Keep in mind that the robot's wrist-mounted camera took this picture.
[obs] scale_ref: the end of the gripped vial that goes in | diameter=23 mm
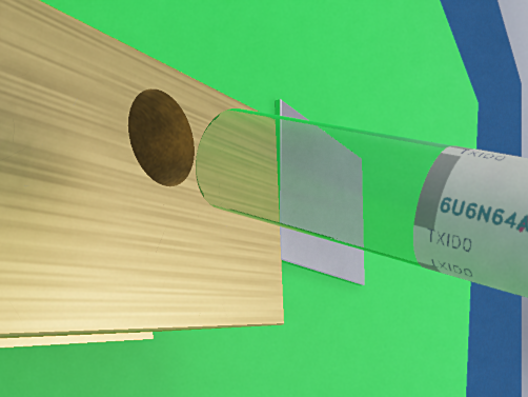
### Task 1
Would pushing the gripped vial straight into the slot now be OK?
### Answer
Not yet. Swing the gripped vial's tail end 17.8 degrees up in the image and 10.2 degrees away from the camera, pivoting on its leading end. Shift the gripped vial 0.0083 m up in the image and 0.0191 m away from the camera. Then guide it straight in.
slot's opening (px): (163, 138)
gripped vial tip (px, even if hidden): (228, 159)
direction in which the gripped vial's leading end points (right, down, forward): [-0.82, -0.25, 0.51]
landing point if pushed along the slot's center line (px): (123, 179)
